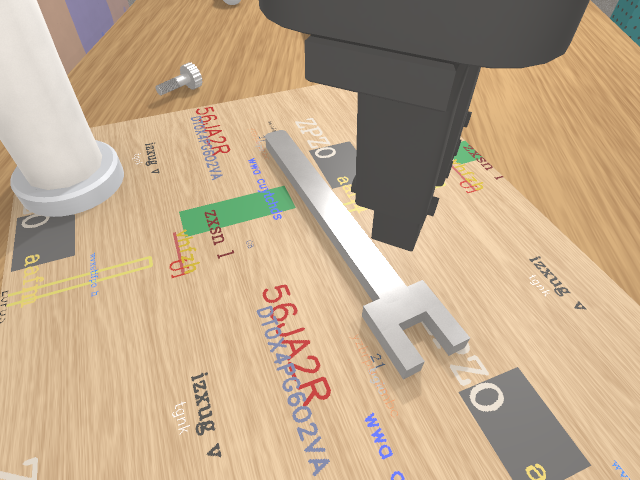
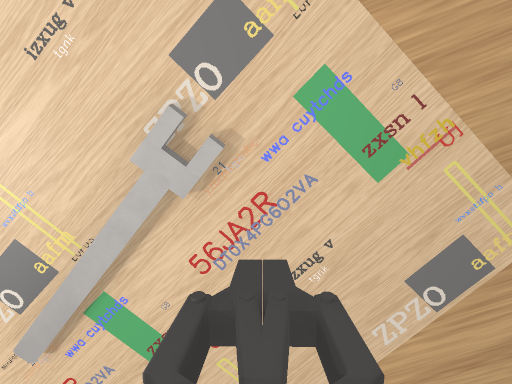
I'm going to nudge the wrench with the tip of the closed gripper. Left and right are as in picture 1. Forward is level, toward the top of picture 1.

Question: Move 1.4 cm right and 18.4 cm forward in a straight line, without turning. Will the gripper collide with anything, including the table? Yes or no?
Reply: No
